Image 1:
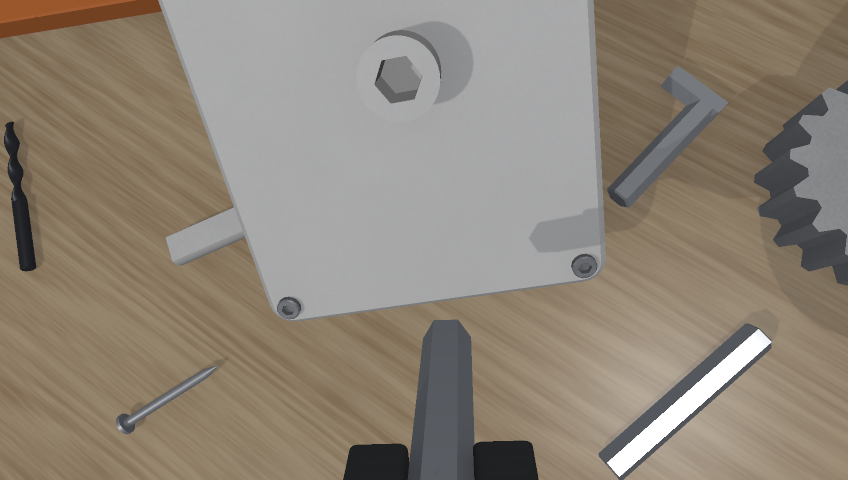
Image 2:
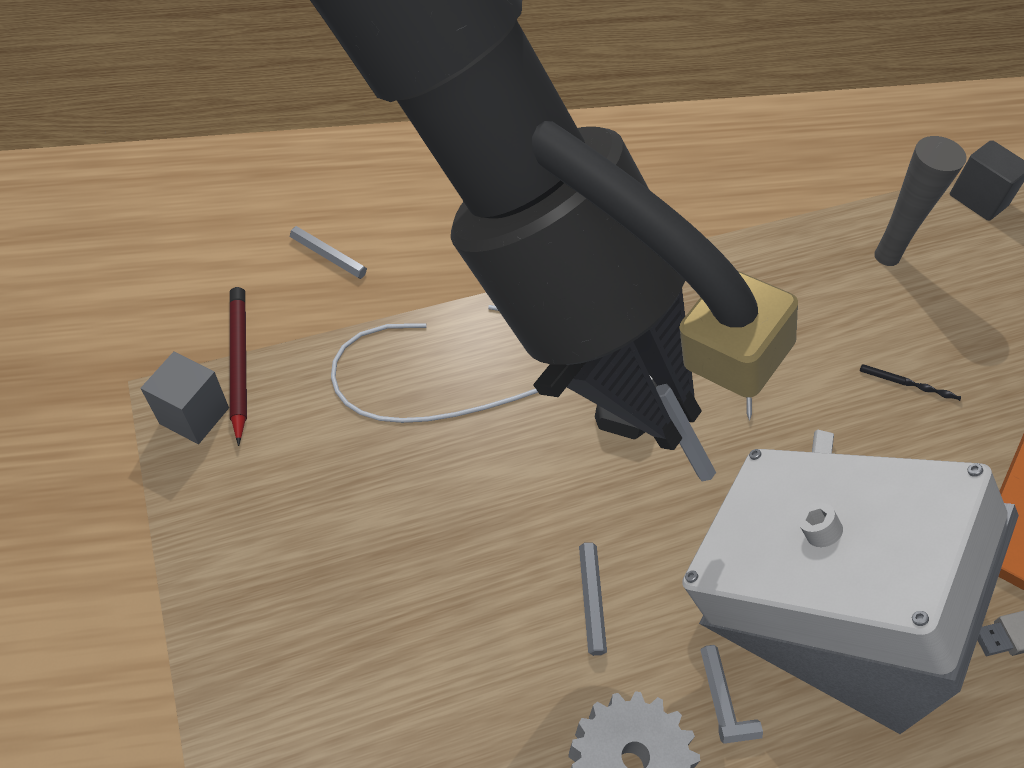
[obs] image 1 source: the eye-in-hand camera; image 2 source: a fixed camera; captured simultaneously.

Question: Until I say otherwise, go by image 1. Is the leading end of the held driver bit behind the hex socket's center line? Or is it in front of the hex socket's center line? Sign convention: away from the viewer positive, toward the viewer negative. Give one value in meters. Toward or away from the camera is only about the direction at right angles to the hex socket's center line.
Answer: 0.0381
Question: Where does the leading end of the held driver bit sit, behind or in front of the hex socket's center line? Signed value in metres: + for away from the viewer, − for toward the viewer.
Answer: 0.0381
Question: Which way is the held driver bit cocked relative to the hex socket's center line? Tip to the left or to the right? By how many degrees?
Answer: 1.3° right
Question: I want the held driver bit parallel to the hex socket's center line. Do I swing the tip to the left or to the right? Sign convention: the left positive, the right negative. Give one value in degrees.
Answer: 1.3
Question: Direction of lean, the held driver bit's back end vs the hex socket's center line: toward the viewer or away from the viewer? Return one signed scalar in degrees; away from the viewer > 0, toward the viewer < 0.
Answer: -2.1
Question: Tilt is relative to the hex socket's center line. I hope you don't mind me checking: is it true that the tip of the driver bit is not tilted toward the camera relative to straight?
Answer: Yes
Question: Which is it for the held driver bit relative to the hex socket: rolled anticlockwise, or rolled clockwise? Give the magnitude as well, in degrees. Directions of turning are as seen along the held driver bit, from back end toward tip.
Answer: 6.6° clockwise
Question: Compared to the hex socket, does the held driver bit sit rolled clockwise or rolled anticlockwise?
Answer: clockwise
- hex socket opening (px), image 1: [398, 80]
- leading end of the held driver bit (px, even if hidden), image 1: [447, 336]
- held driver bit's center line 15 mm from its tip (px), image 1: [444, 391]
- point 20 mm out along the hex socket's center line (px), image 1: [387, 102]
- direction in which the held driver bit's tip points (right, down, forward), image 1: [0.05, -0.41, 0.91]
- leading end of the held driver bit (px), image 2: [707, 475]
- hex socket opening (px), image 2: [816, 517]
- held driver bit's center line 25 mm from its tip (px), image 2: [685, 435]
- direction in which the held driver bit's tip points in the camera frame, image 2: [0.47, 0.71, 0.53]
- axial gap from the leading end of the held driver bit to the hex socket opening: 0.0240 m
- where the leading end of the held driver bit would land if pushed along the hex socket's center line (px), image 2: [729, 511]
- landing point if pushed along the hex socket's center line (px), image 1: [447, 270]
